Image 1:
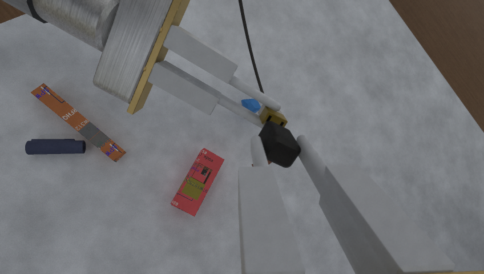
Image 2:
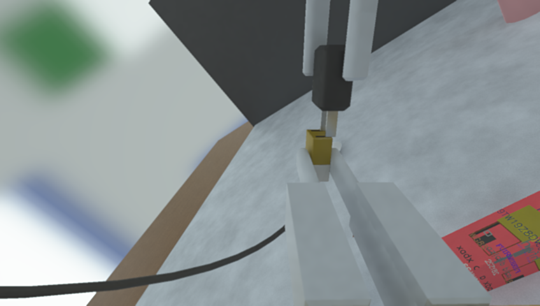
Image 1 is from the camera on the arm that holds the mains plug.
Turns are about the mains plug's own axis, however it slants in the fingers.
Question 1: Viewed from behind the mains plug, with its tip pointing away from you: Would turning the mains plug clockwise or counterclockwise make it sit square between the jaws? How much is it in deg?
27° counterclockwise

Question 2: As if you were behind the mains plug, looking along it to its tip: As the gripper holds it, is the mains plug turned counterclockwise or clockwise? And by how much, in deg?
27° clockwise

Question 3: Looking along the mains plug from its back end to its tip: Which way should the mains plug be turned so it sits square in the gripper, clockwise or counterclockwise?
counterclockwise

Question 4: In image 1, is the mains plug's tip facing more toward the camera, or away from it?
away

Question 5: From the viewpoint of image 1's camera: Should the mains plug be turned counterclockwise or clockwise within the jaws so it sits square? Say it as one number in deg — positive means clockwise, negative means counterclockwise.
-27
